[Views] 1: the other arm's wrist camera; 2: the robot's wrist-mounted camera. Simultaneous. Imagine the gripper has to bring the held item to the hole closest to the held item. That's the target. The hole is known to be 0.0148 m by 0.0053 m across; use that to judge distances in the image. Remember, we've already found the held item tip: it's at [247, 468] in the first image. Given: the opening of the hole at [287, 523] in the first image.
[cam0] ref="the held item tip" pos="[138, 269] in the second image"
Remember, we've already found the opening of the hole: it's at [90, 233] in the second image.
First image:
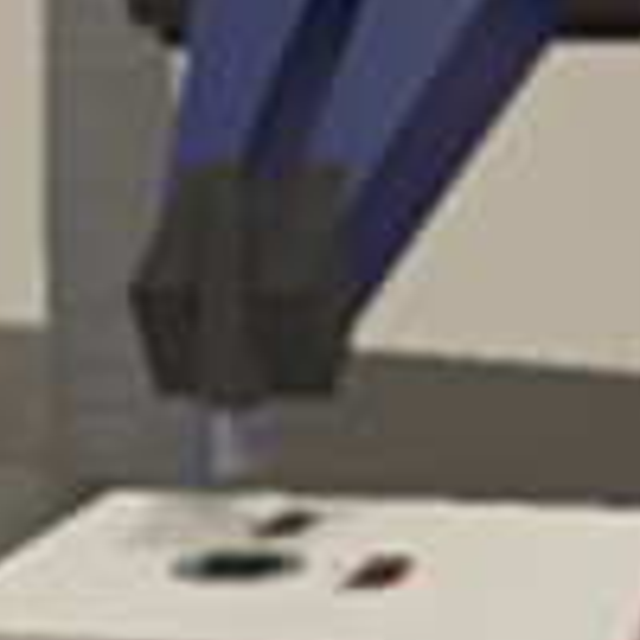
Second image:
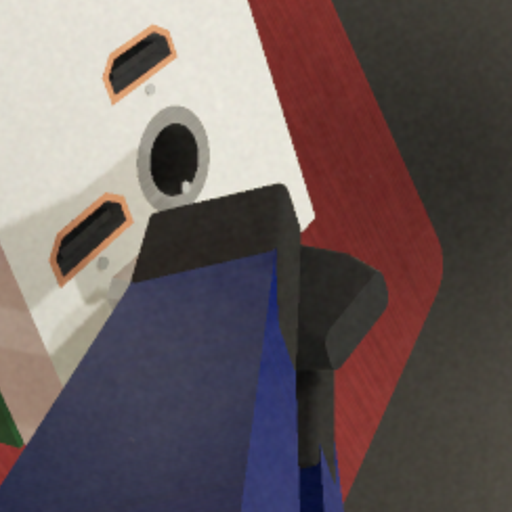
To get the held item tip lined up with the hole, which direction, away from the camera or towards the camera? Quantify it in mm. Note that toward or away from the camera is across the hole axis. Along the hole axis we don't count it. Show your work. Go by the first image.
The first image: leading end at [247, 468], hole at [287, 523]
The second image: leading end at [138, 269], hole at [90, 233]
Let g be the gap along the axis, d the offset away from the first image's camera, and s the offset to the right in the first image
s ≈ -5.2 mm
In the first image it looks 7.9 mm out along the axis: 0.97 g + 0.25 d = 7.9
In the second image it looks 4.4 mm across the axis (down is positive): 0.84 d - 0.54 s = 4.4
Solving: g = 7.7 mm, d = 1.9 mm
=> 1.9 mm towards
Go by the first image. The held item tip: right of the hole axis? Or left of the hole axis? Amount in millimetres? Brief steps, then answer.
Leading end at [247, 468], hole at [287, 523]
Gap along the axis ≈ 7.6 mm
Pushed straight in, it lands at [250, 521]
Its miss has a component of 37.3 px left
Scale that way ≈ 7.22 px/mm
Offset = 37.3 / 7.22 = 5.2 mm
=> 5.2 mm left
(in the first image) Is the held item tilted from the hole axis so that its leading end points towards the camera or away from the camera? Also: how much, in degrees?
4° towards
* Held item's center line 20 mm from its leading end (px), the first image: [239, 323]
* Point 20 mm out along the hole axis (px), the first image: [282, 381]
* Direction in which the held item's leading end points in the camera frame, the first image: [0.04, 0.97, 0.26]
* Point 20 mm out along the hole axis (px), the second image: [191, 244]
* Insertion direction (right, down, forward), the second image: [-0.83, 0.03, 0.55]
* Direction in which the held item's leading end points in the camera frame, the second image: [-0.81, -0.02, 0.58]
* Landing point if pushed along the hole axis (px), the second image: [101, 264]
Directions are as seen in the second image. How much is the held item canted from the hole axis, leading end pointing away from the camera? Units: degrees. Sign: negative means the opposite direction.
1
